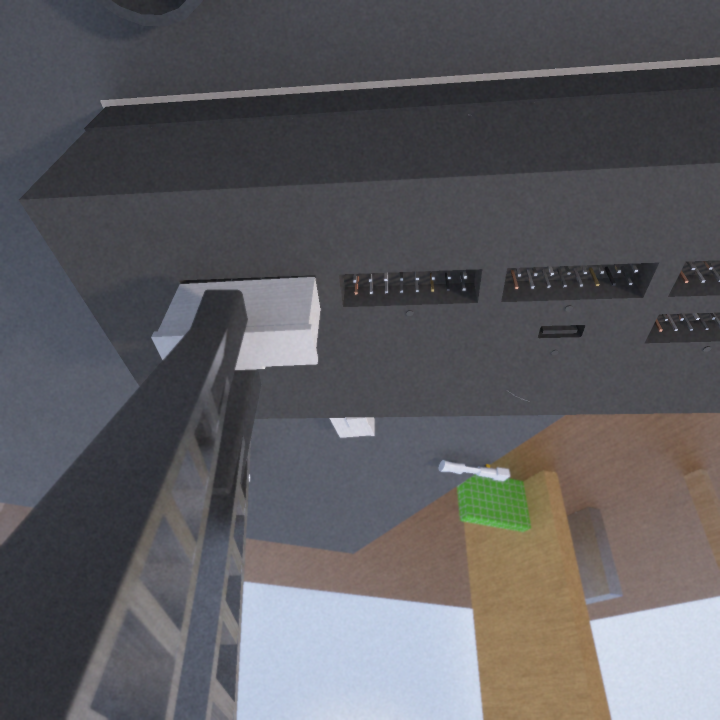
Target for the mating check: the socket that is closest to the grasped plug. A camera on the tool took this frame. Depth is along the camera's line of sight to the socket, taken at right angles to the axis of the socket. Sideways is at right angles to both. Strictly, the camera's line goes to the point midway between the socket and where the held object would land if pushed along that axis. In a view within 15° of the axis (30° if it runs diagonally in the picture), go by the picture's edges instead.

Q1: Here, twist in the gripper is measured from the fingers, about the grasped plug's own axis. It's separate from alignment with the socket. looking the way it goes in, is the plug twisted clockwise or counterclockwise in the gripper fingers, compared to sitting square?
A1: counterclockwise
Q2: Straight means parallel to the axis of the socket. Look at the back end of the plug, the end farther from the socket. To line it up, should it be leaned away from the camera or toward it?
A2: Away
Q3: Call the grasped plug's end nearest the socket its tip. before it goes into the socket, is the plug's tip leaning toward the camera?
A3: no
